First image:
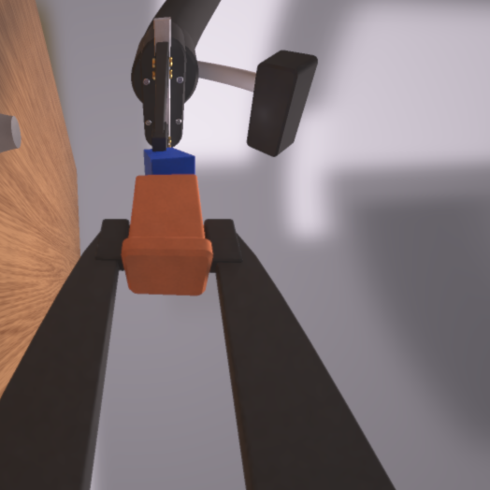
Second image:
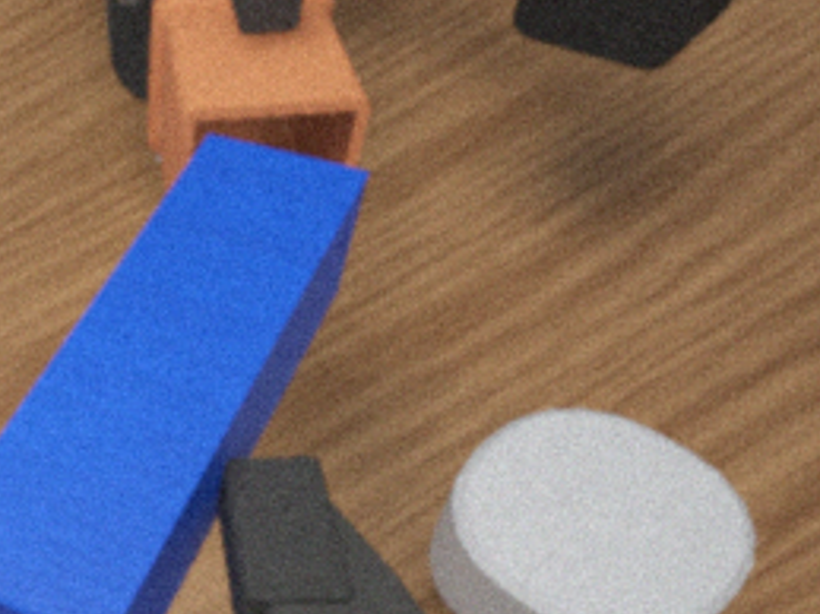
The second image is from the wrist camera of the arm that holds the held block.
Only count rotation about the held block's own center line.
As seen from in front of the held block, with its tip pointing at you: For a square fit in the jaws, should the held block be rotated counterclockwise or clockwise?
Counterclockwise
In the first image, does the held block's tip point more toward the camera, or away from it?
Toward
